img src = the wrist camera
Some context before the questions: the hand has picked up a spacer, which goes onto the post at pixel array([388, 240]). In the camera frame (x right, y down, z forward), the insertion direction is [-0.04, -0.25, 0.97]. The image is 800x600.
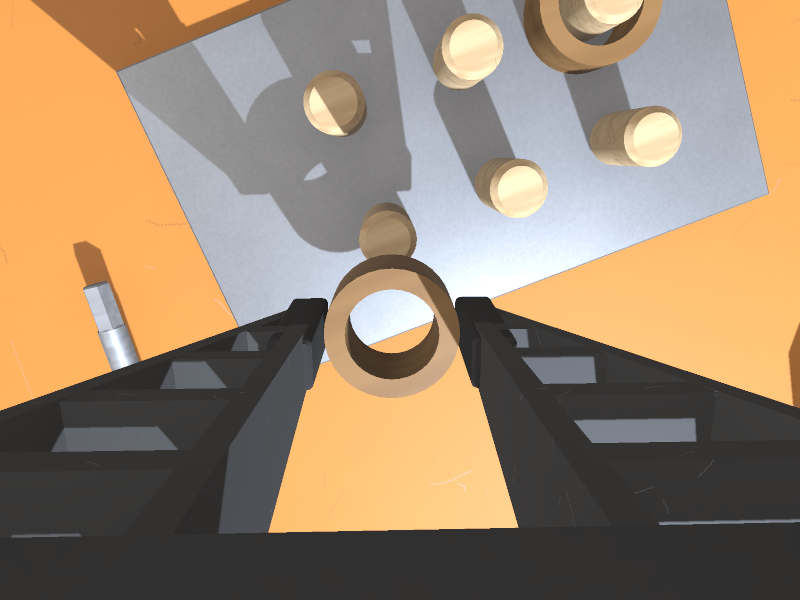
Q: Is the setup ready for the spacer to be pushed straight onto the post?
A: No. Move the spacer 1.4 cm up in the image. Then guide it straight on.
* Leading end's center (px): (391, 313)
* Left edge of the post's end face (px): (365, 240)
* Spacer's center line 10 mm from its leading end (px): (392, 329)
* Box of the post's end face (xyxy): [365, 218, 410, 262]
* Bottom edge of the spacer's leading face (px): (392, 370)
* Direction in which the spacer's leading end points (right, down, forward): [-0.03, -0.26, 0.96]
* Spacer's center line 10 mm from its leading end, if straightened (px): (393, 328)
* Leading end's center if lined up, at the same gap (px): (388, 241)
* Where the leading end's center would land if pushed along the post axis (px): (391, 311)
